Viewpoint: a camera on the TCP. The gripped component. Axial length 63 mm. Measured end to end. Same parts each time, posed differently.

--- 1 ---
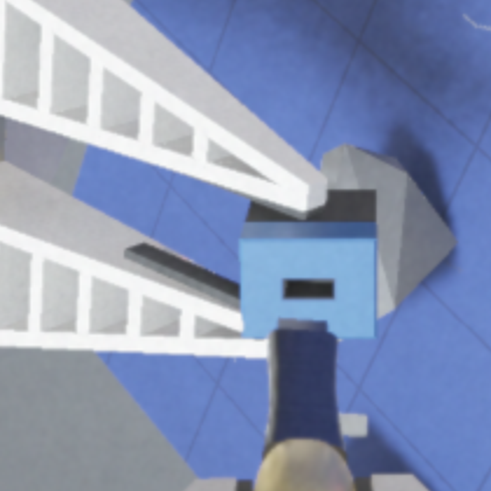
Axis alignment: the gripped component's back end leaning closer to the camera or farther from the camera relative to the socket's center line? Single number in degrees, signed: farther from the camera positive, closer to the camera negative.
0
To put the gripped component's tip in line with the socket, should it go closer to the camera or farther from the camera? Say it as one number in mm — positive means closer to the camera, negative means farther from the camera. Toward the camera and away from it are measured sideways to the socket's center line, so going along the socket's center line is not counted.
-4.2
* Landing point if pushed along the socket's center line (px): (310, 259)

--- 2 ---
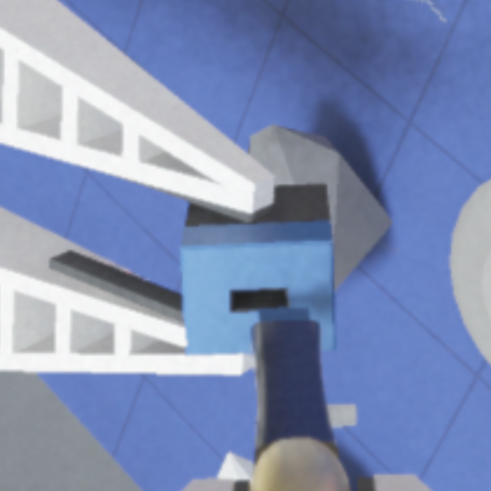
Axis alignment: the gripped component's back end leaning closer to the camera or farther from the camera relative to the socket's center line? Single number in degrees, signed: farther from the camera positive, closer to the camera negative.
1
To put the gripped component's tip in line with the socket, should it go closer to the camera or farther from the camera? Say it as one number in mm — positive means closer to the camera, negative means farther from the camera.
-0.2
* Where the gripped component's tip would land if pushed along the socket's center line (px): (283, 298)

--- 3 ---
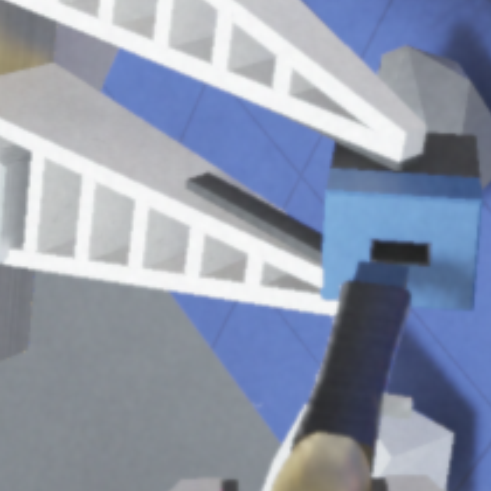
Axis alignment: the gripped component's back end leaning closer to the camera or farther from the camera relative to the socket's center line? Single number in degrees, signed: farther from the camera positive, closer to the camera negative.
6
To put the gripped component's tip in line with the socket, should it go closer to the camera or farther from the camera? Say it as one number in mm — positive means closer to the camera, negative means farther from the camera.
0.9
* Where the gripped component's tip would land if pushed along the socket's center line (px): (384, 259)

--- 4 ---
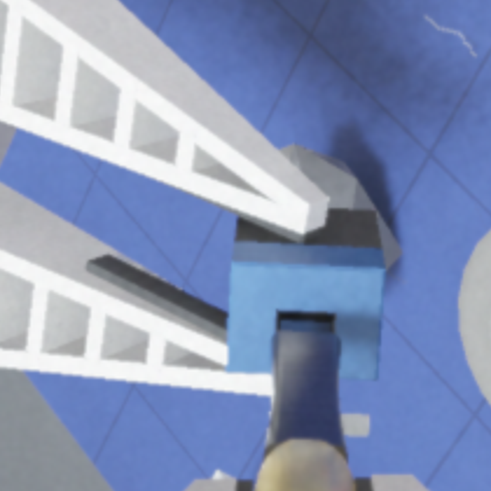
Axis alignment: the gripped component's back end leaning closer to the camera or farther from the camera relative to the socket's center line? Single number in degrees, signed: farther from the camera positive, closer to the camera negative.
0
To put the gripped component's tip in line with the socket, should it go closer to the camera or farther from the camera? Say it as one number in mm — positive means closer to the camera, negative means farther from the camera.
0.0
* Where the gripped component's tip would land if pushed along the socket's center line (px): (305, 322)
